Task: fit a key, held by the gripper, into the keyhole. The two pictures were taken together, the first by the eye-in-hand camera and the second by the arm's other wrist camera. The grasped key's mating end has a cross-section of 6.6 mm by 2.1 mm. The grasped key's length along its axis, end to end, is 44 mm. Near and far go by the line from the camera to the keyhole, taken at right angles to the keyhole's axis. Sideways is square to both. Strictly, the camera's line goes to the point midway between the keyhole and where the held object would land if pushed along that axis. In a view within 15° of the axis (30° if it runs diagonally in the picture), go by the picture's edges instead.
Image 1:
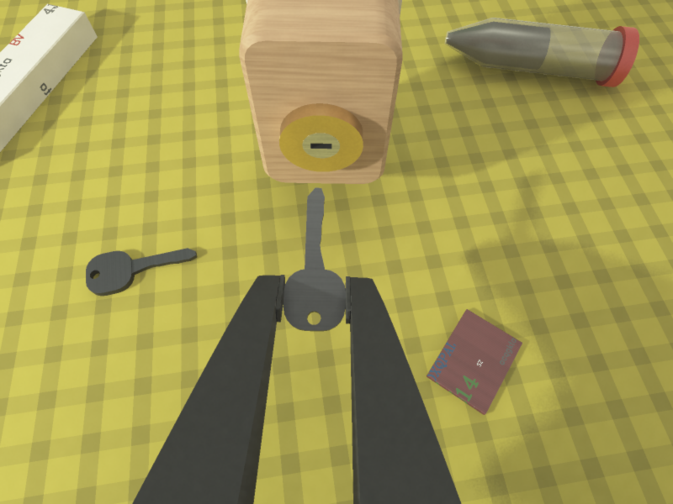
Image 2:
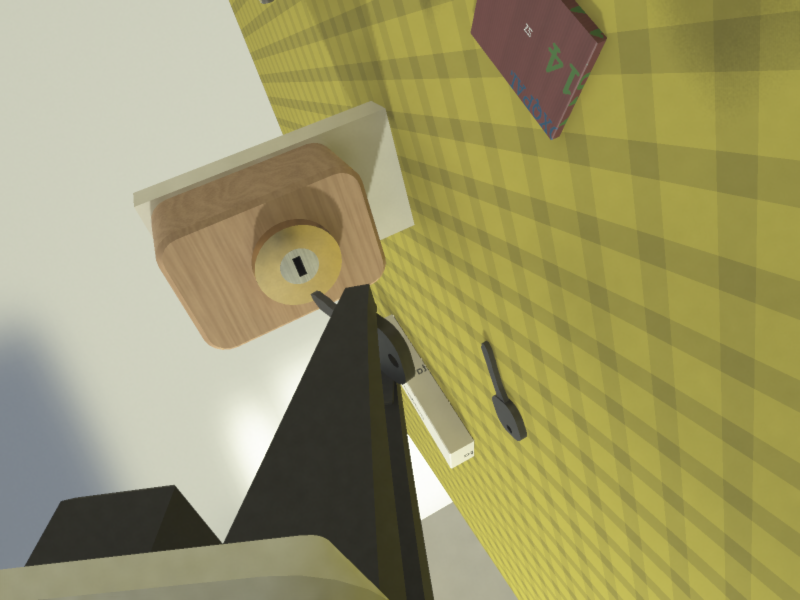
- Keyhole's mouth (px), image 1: [321, 145]
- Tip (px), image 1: [318, 189]
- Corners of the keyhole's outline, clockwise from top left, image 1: [310, 143], [331, 143], [331, 148], [310, 148]
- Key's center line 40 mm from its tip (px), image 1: [314, 316]
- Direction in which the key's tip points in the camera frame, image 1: [0.02, -0.97, 0.24]
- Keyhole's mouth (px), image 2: [299, 266]
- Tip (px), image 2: [314, 294]
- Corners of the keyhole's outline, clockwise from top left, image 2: [291, 258], [299, 255], [307, 273], [299, 277]
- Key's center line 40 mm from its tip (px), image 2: [396, 355]
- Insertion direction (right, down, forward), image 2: [-0.41, -0.48, 0.77]
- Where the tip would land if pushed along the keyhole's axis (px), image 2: [298, 268]
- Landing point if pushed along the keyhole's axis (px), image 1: [320, 144]

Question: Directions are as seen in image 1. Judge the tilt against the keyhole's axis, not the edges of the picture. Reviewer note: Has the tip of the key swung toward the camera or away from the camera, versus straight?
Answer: The tip has swung 13.6° toward the camera.

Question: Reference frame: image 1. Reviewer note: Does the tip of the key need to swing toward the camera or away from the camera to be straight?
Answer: The tip needs to swing 13.6° away from the camera.

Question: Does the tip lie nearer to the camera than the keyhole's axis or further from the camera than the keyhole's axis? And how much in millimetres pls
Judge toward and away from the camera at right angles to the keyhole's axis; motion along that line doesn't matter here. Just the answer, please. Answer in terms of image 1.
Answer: Nearer, 0.6 mm
